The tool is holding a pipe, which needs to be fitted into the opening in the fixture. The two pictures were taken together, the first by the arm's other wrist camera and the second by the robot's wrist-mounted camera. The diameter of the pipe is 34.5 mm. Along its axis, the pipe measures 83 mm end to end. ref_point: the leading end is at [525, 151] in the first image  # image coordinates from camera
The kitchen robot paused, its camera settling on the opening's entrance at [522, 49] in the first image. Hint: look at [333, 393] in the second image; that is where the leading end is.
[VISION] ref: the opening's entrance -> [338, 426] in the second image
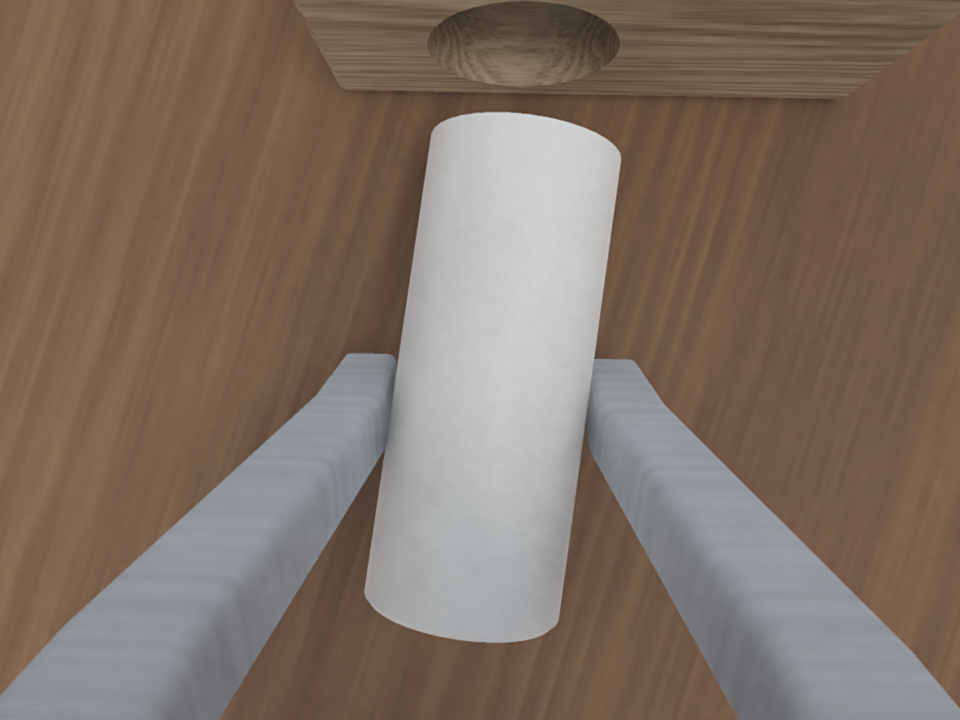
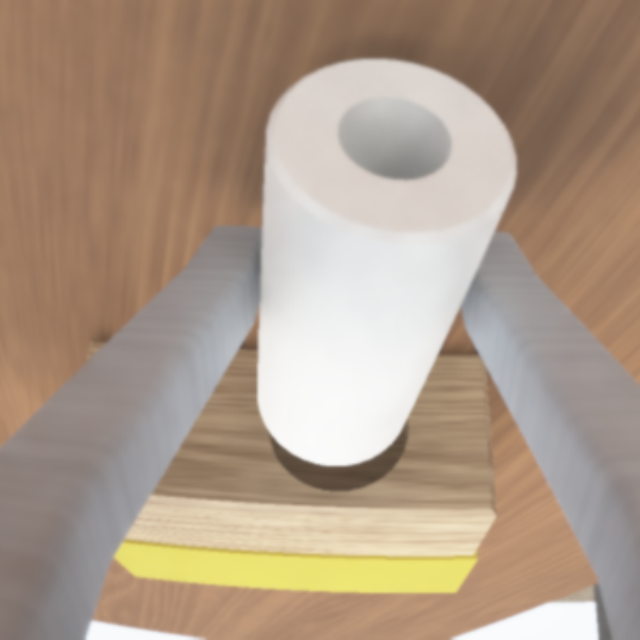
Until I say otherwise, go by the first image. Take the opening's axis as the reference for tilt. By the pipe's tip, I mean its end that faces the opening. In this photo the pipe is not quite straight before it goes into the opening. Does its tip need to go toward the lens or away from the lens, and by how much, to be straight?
Toward the lens, 3°
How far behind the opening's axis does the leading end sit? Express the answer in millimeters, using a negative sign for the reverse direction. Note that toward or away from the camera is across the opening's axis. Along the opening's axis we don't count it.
-0.4
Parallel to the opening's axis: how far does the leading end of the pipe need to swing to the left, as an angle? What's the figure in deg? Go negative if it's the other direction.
7
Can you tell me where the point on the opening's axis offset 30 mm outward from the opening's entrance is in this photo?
[518, 213]
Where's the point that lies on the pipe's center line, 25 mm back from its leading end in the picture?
[506, 287]
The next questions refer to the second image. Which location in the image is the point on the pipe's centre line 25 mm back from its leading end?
[346, 341]
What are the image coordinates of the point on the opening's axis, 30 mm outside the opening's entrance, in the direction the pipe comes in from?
[337, 368]
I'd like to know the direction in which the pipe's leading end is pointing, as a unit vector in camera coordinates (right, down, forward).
[-0.12, 0.60, 0.79]
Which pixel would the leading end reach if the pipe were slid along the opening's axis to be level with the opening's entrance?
[335, 427]
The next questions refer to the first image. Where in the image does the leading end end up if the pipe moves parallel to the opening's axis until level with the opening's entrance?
[527, 48]
